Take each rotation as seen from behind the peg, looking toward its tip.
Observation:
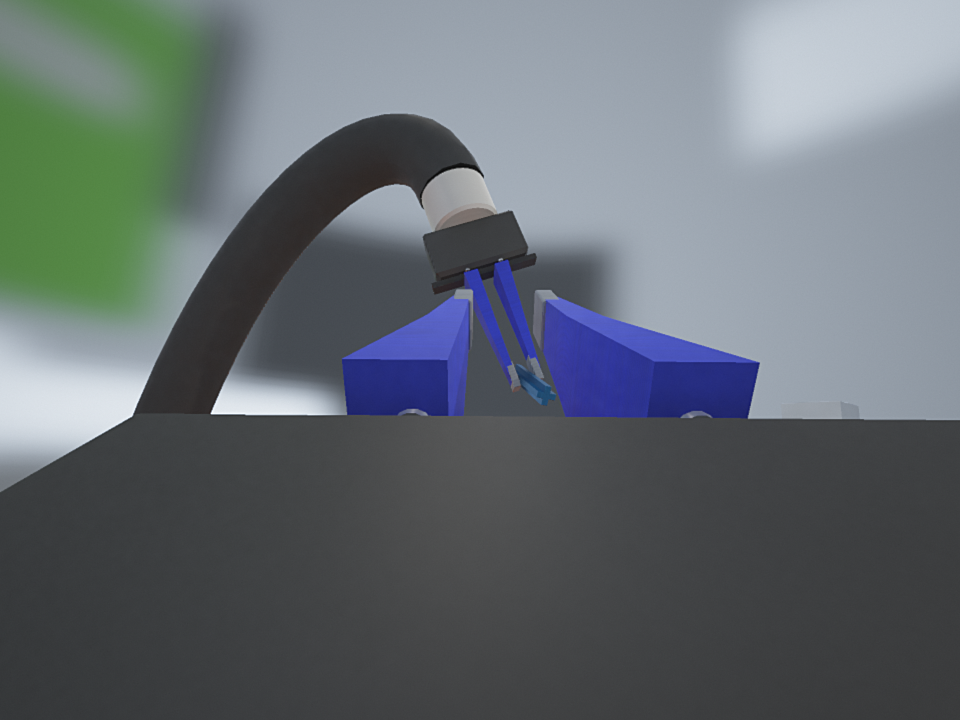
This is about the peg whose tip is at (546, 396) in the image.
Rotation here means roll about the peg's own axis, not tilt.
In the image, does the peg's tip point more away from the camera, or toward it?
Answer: Toward
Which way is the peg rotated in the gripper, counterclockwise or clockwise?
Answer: Counterclockwise
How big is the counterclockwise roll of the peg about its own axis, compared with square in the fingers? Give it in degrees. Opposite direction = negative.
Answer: 29
